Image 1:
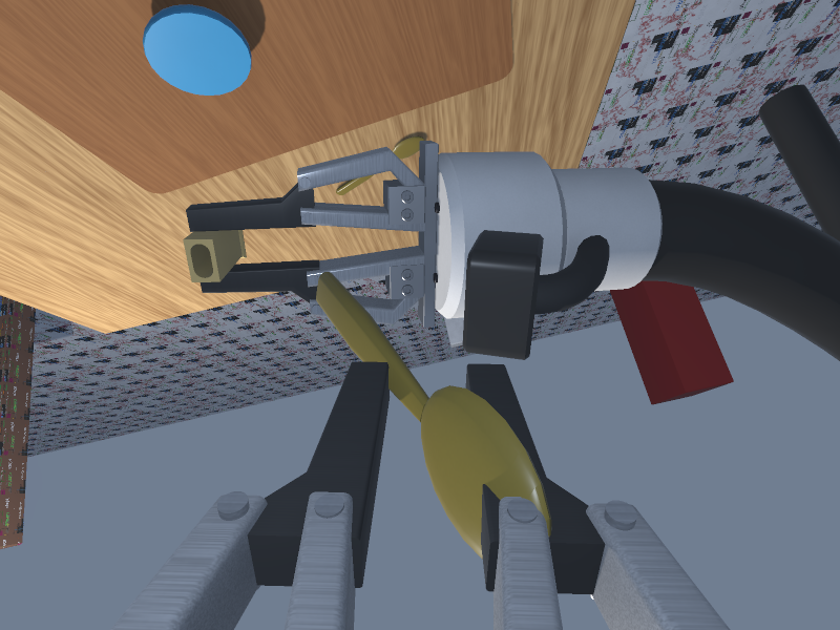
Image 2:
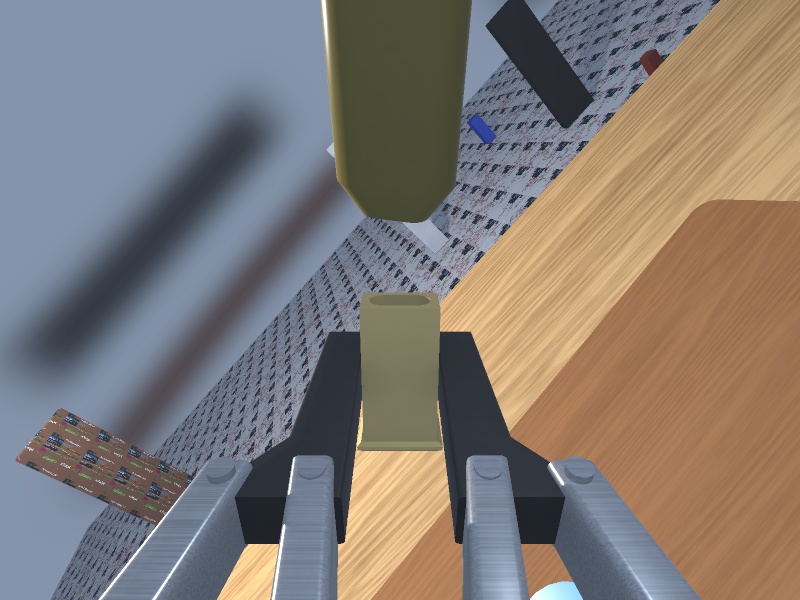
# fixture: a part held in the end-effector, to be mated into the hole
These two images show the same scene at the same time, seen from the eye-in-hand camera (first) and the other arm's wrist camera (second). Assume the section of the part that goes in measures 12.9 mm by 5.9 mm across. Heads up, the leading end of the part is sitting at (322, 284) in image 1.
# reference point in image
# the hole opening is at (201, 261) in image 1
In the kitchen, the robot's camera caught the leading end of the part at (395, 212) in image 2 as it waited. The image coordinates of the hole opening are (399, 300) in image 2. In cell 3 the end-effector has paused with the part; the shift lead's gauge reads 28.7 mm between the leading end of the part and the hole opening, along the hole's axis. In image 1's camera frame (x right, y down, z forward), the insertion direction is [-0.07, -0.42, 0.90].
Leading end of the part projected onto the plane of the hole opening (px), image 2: (396, 429)
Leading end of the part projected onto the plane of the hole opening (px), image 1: (329, 260)
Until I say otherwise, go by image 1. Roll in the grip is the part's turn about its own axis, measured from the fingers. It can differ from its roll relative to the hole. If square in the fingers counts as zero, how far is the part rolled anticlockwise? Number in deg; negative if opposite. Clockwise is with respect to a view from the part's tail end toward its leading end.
-13
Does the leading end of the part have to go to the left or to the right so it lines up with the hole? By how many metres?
0.0527 m left
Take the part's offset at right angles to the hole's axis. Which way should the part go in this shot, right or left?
It should go left.
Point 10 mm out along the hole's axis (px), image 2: (399, 259)
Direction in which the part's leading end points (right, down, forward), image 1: [-0.43, -0.38, 0.82]
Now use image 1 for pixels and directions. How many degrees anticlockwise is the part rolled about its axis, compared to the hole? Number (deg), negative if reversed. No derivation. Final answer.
-13
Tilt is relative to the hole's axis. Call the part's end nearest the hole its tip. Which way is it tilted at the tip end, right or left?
left
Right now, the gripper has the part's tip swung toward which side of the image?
Left
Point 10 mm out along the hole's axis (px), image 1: (193, 269)
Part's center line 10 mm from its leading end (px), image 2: (395, 122)
